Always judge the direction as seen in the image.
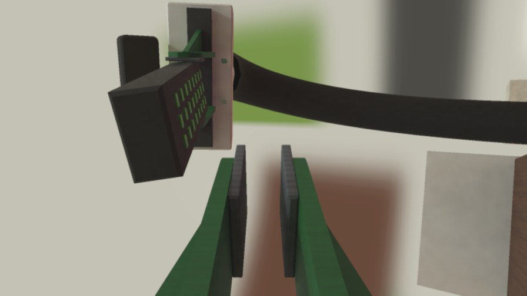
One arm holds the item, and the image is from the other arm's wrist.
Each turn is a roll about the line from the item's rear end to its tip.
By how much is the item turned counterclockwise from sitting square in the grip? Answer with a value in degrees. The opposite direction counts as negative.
9.4
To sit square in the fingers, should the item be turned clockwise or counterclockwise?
Clockwise
